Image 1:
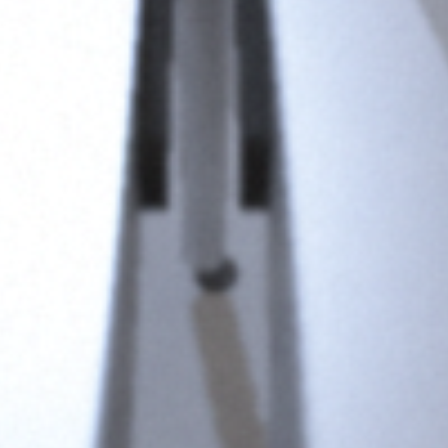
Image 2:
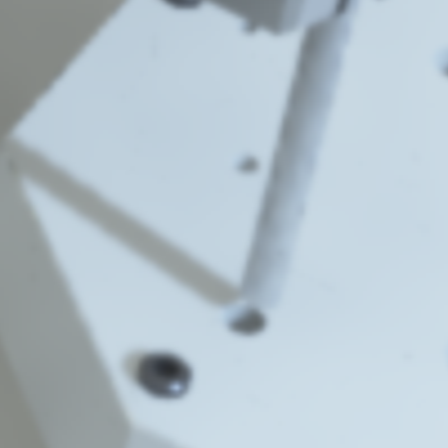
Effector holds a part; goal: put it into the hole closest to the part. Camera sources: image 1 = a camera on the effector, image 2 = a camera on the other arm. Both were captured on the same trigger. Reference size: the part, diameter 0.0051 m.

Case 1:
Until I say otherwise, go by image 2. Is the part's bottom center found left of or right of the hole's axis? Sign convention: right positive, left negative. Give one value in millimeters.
1.2

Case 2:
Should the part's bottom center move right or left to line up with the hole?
left

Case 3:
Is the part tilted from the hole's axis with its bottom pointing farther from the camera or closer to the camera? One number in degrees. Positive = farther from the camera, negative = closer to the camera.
2

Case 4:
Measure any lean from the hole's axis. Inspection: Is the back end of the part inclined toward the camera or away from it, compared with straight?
The back end is inclined 2° toward the camera.

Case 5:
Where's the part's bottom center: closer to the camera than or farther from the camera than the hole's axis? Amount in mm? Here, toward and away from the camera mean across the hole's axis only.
0.8 mm farther

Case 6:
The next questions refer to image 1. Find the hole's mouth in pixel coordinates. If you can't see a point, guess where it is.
(216, 274)

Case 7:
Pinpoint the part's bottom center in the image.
(203, 253)

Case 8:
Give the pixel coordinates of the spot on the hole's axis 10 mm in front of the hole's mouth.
(214, 223)

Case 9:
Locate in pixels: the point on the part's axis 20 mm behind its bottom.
(204, 139)

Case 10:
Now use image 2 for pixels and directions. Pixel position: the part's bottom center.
(260, 295)

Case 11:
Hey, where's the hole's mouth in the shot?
(243, 318)

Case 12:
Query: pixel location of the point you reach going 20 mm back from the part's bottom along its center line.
(292, 169)

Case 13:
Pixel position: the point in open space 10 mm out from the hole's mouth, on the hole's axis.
(260, 256)

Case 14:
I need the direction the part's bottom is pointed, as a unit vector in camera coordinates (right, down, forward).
[-0.12, 0.77, 0.63]

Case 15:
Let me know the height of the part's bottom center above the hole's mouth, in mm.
3.6

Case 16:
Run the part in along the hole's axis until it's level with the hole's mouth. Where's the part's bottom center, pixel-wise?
(254, 317)

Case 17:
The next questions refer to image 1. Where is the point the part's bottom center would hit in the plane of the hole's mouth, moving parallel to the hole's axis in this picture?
(204, 270)
